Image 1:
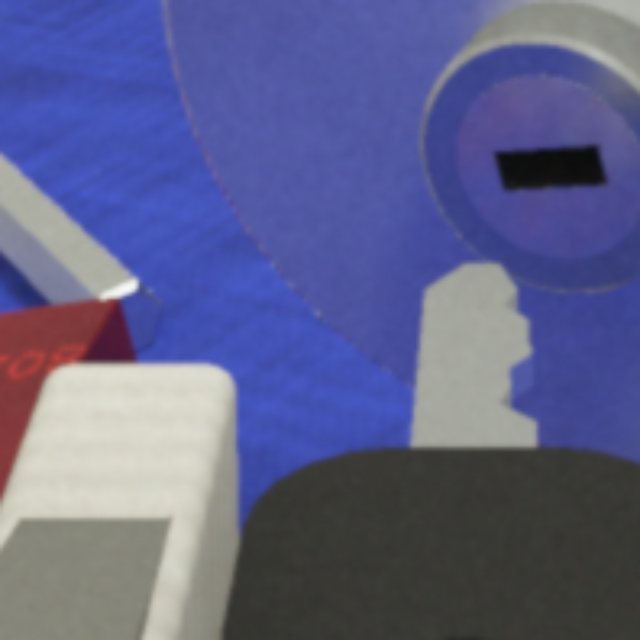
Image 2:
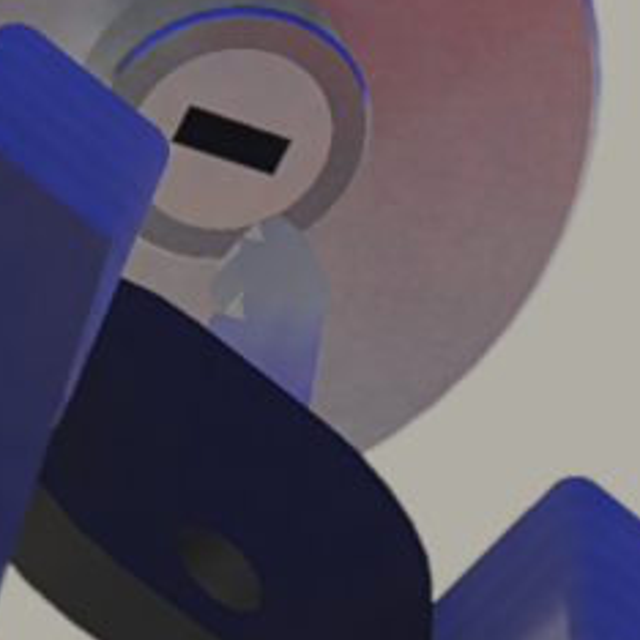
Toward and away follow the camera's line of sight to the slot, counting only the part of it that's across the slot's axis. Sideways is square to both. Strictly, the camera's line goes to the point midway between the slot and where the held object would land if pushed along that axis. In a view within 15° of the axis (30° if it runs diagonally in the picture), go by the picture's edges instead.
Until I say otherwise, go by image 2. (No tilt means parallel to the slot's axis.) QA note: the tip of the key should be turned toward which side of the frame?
Left
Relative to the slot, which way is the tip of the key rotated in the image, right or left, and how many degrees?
Right, 12.8 degrees
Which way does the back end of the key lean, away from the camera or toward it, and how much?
Toward the camera, 15.3 degrees.
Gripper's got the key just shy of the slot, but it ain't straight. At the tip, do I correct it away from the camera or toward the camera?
Toward
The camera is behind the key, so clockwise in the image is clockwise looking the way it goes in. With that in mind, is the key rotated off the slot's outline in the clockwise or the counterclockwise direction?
It's rotated off in the clockwise direction.
